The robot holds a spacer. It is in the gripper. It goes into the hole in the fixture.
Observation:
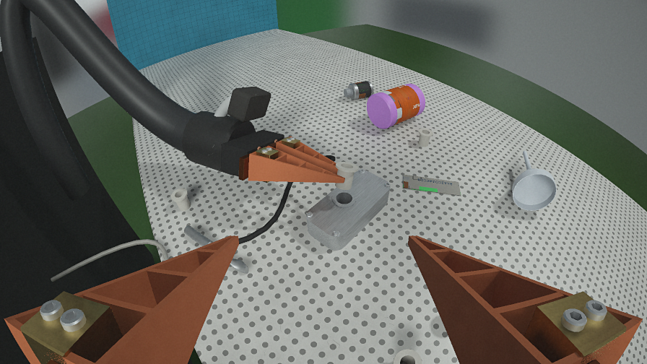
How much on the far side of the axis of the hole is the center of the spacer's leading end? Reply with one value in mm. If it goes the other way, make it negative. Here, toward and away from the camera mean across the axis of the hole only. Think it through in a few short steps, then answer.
Bottom at (343, 186), hole at (344, 198)
Gap along the axis ≈ 21.3 mm
Pushed straight in, it lands at (342, 201)
Its miss has a component of 3.1 px closer to the camera
Scale that way ≈ 0.69 px/mm
Offset = 3.1 / 0.69 = 4.5 mm
Answer: -4.5
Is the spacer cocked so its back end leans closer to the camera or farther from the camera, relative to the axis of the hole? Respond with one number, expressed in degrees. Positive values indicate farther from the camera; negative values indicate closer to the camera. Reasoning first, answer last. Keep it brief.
If it were straight, the spacer would be seen about 47° from end-on
It's seen about 66° from end-on
Its back end leans 66 - 47 = 19° farther from the camera, so its bottom points closer to the camera
Answer: 19
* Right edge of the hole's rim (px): (352, 198)
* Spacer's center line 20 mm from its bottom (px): (346, 167)
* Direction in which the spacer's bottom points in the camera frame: [-0.15, 0.90, 0.40]
